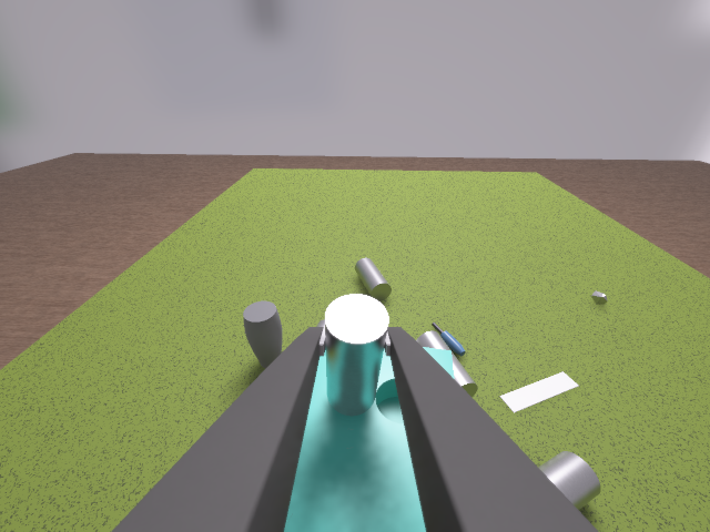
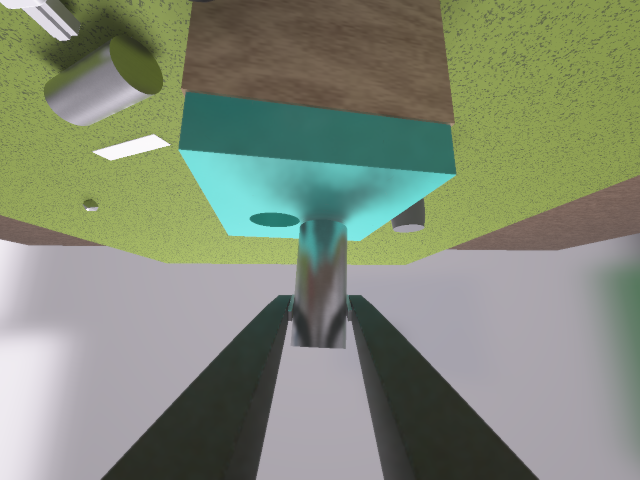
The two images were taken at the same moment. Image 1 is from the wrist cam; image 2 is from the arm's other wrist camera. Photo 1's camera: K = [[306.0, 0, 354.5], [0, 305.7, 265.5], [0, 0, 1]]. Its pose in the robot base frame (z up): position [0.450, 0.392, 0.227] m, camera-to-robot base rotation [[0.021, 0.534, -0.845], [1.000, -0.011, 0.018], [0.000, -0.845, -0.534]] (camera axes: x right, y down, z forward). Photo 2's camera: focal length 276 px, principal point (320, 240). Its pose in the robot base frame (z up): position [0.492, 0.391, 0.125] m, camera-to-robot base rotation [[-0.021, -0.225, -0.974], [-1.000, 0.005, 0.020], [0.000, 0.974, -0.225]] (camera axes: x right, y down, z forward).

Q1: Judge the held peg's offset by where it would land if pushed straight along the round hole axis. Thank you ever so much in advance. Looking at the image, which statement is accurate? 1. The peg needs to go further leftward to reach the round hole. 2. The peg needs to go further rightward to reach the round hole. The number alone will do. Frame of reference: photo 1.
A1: 2

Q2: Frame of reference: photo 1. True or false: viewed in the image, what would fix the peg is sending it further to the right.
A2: True

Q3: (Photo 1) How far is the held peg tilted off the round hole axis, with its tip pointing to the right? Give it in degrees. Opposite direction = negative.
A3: -3

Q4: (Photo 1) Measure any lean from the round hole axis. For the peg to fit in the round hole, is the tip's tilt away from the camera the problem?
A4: Yes
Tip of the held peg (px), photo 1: (351, 391)
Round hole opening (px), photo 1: (400, 399)
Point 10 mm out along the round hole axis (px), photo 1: (402, 387)
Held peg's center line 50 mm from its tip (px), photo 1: (355, 330)
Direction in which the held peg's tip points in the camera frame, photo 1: [-0.05, 0.77, 0.64]
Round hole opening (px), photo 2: (274, 220)
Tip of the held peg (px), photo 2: (323, 229)
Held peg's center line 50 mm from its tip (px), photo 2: (319, 327)
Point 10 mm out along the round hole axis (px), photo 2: (274, 238)
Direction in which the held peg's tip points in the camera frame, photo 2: [0.05, -0.94, 0.35]
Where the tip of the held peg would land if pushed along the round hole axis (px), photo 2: (323, 221)
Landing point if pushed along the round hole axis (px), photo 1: (351, 396)

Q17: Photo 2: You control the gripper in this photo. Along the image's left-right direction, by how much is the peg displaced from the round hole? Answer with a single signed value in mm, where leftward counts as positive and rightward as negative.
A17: -26.0 mm

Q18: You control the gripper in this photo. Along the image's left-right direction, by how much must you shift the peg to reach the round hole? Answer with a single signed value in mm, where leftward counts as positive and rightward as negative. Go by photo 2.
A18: +26.0 mm

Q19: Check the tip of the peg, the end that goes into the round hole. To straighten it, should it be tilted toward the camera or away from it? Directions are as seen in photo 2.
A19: Toward the camera
